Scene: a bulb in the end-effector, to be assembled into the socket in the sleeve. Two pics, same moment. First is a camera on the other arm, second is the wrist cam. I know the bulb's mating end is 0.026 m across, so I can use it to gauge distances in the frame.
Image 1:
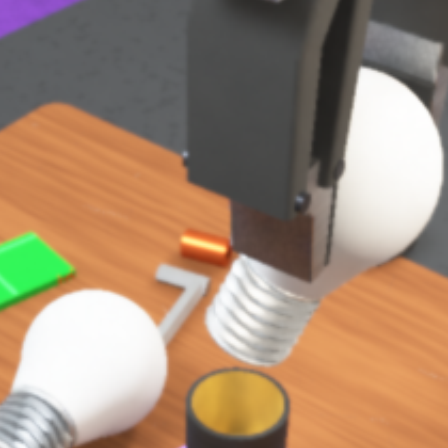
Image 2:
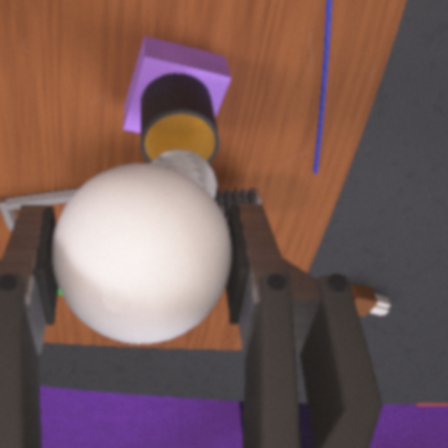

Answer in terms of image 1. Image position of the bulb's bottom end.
(245, 336)
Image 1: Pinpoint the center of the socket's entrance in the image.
(238, 402)
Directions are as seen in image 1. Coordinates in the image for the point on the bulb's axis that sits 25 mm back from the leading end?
(286, 267)
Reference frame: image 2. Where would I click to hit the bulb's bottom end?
(181, 182)
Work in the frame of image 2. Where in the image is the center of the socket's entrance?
(179, 143)
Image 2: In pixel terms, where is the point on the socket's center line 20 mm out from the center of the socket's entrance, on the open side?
(183, 175)
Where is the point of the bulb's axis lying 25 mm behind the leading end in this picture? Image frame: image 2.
(166, 209)
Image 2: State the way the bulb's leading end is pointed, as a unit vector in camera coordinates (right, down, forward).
[0.27, -0.45, 0.85]
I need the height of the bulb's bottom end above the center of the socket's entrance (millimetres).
24.8
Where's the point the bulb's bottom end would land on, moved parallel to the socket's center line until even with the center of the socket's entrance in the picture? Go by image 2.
(177, 141)
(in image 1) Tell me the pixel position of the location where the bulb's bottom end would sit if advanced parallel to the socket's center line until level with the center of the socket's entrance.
(242, 402)
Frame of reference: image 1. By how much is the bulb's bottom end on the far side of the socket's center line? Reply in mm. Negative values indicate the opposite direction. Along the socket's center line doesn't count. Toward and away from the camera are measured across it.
0.3
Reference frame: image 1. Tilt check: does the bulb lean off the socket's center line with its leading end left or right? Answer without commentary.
Left
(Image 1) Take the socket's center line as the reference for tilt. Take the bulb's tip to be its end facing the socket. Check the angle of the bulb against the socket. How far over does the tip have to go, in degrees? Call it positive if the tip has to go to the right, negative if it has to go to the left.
+24°
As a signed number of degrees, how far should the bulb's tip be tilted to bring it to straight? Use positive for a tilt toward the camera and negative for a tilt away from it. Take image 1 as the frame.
-4°
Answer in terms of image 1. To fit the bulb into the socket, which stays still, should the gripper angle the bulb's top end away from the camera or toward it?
Angle the top end 4 degrees toward the camera.
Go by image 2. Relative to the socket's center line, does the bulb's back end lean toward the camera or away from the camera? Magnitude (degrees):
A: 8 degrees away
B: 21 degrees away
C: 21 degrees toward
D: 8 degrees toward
C
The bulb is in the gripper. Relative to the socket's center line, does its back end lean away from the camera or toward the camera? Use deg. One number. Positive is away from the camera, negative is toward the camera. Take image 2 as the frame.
-21
